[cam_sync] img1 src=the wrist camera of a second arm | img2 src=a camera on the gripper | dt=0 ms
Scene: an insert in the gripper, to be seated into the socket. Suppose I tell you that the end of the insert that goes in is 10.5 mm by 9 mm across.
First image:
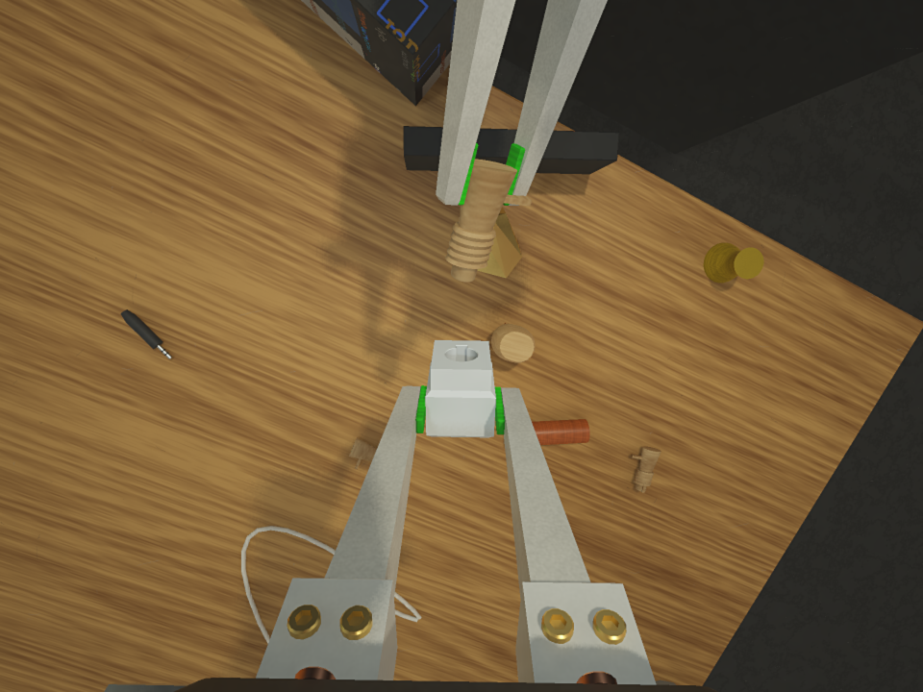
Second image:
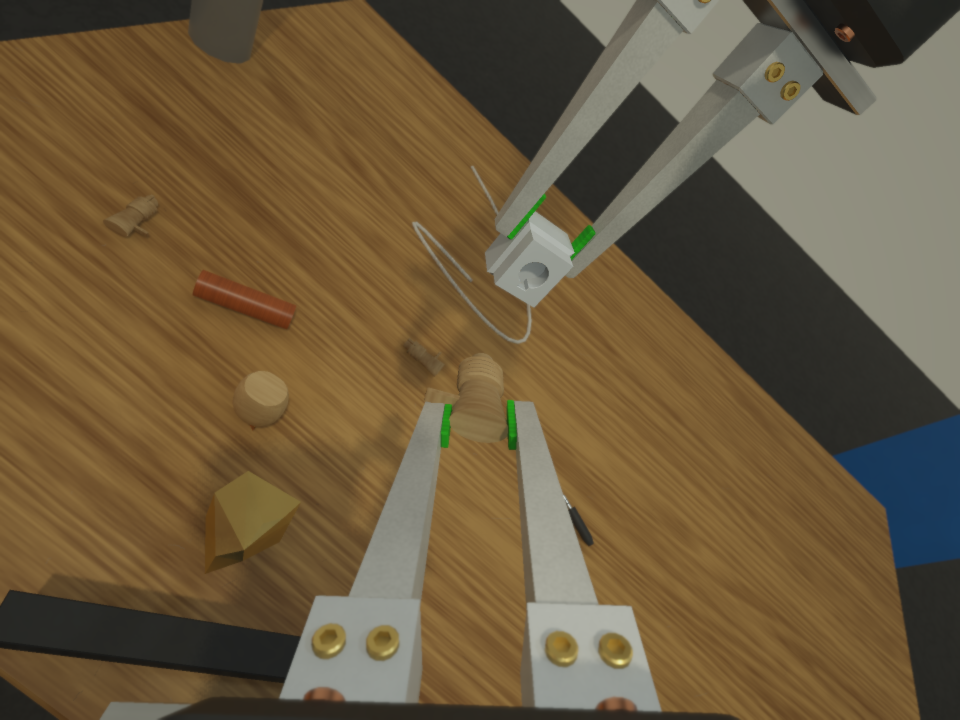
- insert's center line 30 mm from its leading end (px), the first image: [483, 195]
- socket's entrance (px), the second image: [533, 275]
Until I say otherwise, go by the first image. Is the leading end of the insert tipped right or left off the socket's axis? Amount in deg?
left, 12 degrees
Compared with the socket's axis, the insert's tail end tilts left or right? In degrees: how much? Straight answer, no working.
right, 12 degrees
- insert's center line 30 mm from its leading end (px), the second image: [479, 408]
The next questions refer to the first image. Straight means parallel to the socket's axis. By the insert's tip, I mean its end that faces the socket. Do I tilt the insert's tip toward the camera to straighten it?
Yes.
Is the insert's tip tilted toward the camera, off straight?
No.
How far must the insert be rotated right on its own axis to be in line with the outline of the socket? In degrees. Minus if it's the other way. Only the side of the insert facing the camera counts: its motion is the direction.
-19
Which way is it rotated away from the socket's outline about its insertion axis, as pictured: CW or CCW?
CCW
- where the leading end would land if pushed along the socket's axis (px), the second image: [478, 335]
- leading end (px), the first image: [462, 276]
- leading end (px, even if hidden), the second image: [481, 363]
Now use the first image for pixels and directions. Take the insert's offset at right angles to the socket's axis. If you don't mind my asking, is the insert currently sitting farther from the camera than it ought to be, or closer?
farther
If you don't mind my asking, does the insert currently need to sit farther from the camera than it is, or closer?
closer
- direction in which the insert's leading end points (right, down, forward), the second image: [0.02, -0.44, 0.90]
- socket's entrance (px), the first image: [461, 354]
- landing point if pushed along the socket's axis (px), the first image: [461, 316]
